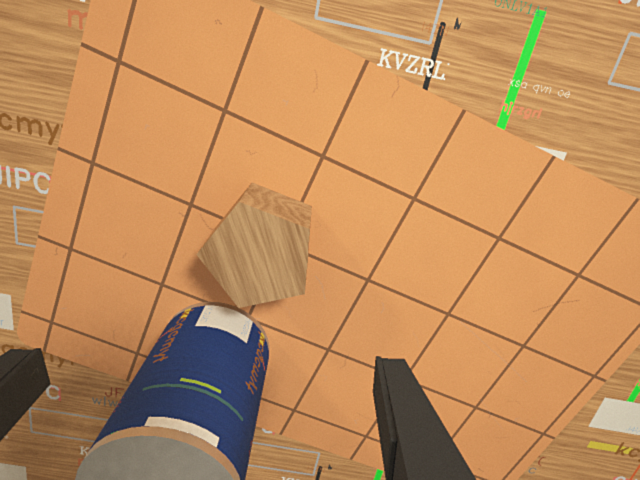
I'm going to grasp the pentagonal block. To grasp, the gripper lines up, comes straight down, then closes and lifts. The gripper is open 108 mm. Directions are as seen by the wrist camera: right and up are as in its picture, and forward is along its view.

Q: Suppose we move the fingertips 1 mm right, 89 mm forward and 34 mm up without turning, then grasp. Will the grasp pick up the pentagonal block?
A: Yes.

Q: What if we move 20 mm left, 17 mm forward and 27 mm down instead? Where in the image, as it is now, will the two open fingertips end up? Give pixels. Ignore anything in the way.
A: (21, 424) and (313, 431)

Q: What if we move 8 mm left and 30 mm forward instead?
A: (75, 343) and (344, 350)

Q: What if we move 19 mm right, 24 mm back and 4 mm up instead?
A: (59, 377) and (455, 386)
